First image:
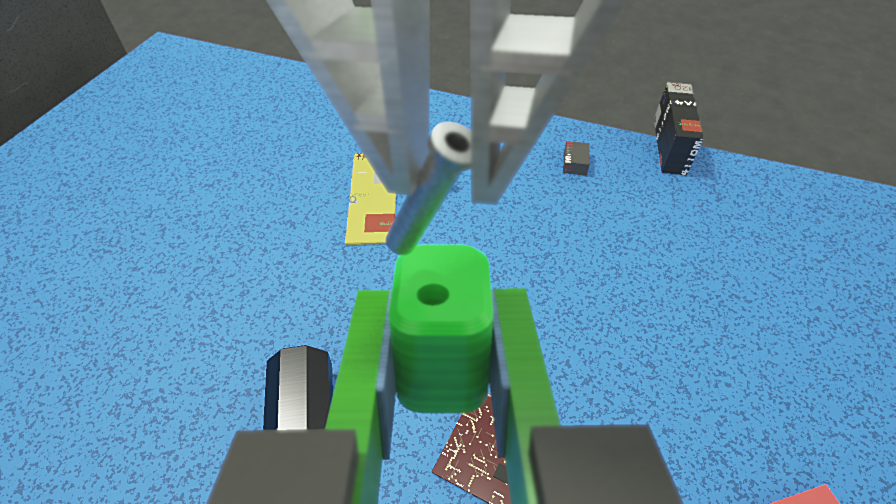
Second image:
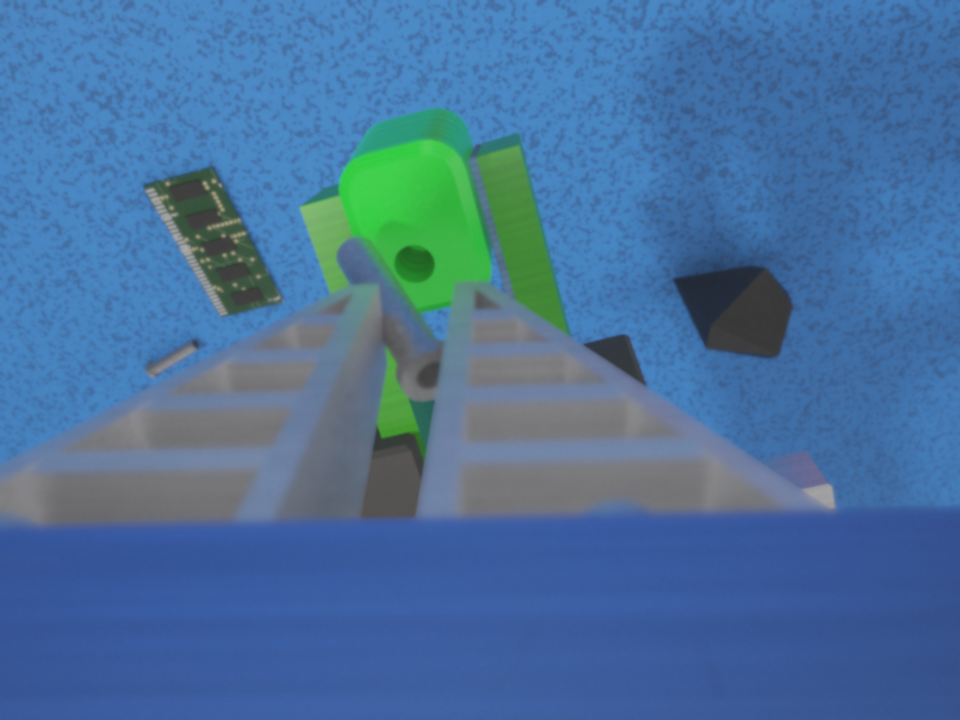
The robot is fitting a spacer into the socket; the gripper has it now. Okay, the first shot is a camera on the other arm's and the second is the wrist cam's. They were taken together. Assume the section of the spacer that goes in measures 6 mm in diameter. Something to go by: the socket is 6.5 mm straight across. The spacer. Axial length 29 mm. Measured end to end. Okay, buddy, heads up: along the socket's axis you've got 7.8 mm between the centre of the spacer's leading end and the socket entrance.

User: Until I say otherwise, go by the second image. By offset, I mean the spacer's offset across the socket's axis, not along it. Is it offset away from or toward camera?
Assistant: Toward
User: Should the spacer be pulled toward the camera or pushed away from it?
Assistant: pushed
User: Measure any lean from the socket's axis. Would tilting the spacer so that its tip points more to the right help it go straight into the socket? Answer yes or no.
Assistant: yes
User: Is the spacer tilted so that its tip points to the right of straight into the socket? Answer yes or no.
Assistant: no
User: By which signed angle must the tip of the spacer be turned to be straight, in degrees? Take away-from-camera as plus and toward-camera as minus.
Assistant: +3°
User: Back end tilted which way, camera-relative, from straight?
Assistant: Away from the camera.
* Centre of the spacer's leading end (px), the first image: [400, 242]
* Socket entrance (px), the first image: [432, 294]
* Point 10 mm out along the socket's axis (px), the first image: [431, 253]
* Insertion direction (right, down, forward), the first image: [0.01, 0.80, 0.60]
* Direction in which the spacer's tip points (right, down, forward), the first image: [-0.37, 0.51, 0.78]
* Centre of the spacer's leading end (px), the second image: [356, 254]
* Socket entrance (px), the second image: [414, 264]
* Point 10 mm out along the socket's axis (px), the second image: [408, 289]
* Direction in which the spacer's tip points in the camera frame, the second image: [-0.42, -0.60, 0.68]
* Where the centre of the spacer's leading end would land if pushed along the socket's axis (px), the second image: [363, 236]
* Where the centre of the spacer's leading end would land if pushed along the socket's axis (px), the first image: [402, 273]
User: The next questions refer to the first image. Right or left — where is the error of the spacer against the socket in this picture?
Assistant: Left
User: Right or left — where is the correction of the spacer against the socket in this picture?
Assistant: Right
